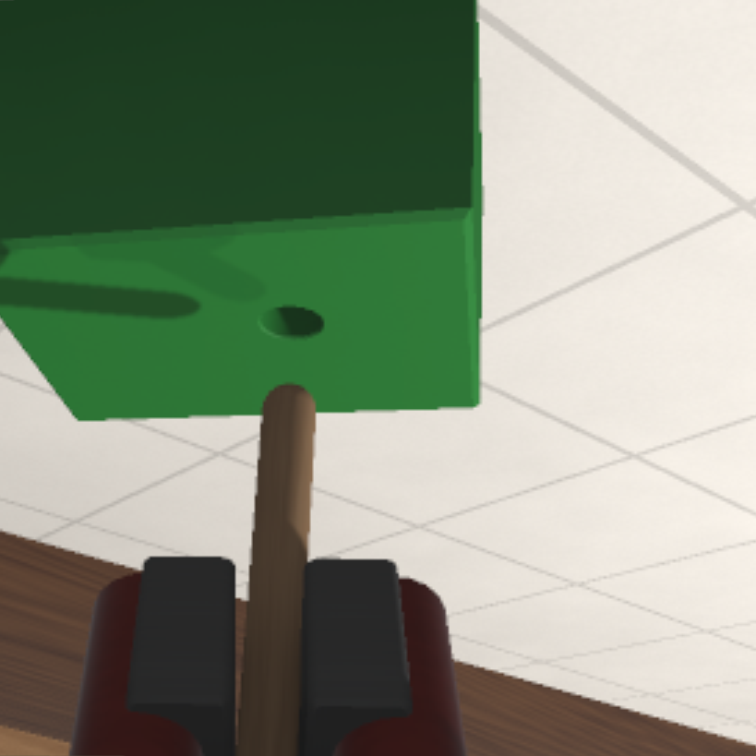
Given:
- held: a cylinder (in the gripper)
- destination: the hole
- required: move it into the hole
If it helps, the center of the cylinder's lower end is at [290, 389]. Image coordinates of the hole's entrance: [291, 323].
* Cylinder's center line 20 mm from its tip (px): [279, 559]
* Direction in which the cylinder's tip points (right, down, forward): [0.08, -0.91, 0.41]
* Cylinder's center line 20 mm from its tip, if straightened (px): [280, 572]

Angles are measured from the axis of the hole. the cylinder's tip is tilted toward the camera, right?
no

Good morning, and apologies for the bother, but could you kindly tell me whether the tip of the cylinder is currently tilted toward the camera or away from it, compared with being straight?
Away

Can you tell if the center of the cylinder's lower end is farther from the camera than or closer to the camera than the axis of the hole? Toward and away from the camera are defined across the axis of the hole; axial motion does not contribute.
Closer
